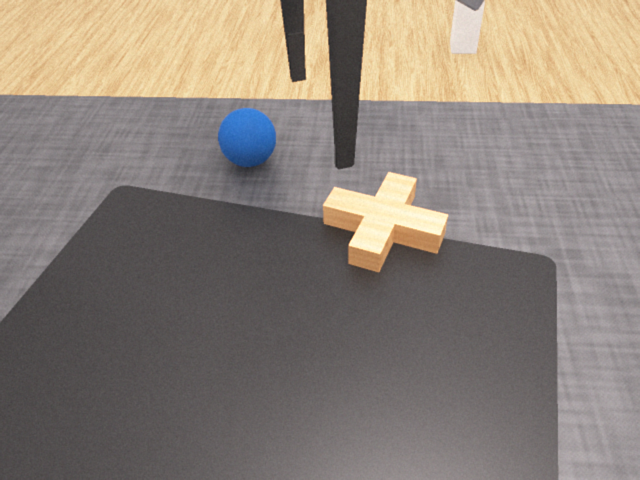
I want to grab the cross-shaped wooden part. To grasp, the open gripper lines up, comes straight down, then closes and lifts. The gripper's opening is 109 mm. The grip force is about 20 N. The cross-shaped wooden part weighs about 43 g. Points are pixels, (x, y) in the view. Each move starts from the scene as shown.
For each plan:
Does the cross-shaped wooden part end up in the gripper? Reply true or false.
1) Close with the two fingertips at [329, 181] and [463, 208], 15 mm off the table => true
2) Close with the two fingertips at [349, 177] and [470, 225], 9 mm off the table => true
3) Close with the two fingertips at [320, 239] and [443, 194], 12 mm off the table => true
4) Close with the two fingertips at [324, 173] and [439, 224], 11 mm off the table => false
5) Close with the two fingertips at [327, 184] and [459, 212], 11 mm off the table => true
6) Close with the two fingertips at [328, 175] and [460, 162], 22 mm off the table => false
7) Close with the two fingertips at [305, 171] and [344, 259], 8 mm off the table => false
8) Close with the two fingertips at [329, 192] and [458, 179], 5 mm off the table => false
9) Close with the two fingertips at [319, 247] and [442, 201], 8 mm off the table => true
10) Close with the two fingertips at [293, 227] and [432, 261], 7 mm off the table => true
